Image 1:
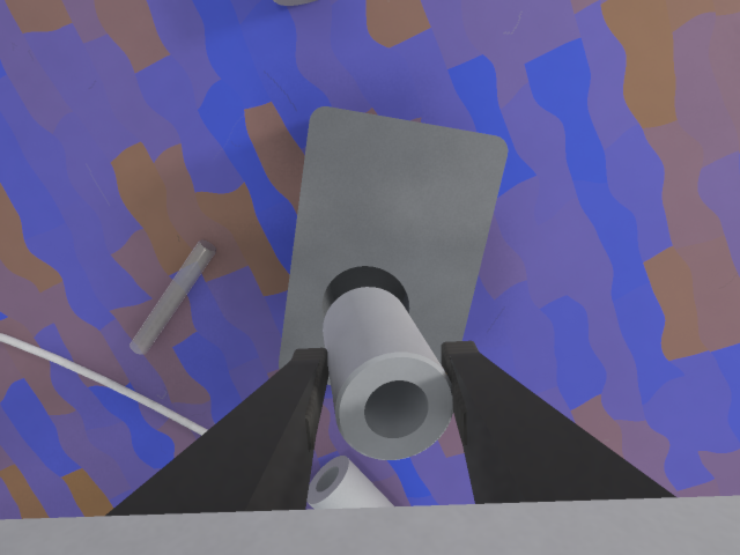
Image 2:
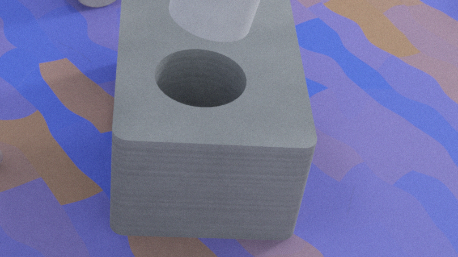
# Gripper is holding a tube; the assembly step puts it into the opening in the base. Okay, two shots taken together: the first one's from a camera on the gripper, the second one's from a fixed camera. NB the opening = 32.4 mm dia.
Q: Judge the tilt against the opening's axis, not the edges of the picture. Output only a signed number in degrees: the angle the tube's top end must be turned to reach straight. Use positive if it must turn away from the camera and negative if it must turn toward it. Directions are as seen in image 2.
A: -3.5

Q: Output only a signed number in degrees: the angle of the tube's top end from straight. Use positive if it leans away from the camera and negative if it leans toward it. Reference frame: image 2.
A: 3.5

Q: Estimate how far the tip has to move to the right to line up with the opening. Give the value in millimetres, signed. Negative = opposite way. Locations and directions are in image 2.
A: -1

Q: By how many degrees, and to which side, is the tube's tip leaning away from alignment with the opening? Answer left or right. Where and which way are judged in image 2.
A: 9.9 degrees, left

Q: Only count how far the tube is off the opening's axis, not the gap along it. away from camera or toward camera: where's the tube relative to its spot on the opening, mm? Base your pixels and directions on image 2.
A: away from camera, 2 mm

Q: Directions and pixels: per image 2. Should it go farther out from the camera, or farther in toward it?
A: Farther in toward the camera, 2 mm.
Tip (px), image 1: [366, 328]
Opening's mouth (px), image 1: [365, 308]
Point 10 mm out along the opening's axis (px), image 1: [364, 318]
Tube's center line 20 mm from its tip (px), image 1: [376, 355]
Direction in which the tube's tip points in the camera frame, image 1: [-0.14, -0.27, 0.95]
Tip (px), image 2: [209, 17]
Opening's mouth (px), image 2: [200, 77]
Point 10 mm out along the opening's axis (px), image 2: [203, 54]
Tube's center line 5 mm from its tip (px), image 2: [213, 4]
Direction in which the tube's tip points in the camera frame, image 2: [-0.29, 0.74, 0.60]
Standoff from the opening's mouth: 24 mm
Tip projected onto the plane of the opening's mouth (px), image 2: [202, 72]
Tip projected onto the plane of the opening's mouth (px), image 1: [368, 302]

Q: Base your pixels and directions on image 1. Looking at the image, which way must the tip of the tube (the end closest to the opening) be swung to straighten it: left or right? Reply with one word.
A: right

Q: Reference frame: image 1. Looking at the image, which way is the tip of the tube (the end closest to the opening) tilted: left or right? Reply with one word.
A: left

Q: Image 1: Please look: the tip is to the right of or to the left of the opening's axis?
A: Right

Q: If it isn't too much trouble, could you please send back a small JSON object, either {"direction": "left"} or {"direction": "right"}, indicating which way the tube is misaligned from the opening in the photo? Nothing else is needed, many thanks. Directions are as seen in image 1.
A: {"direction": "right"}
